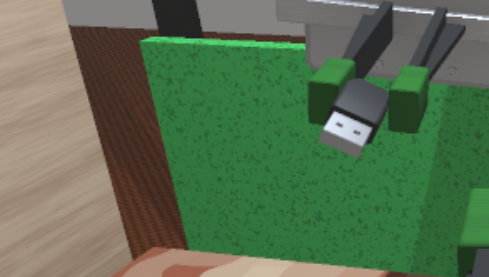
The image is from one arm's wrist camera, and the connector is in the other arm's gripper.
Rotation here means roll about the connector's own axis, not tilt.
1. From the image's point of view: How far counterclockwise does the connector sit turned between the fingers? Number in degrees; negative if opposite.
-20
